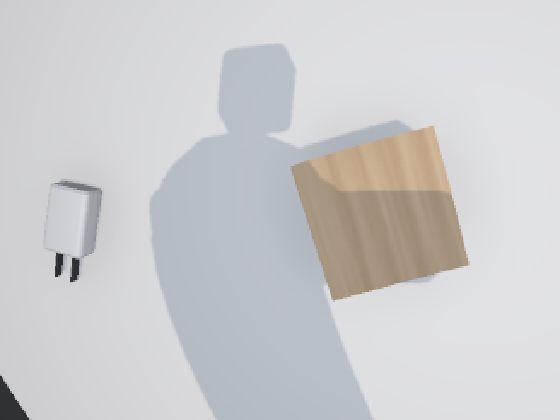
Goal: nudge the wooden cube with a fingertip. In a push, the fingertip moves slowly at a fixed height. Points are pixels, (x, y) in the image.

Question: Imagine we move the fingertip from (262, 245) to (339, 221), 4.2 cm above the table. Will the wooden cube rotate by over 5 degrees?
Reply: No
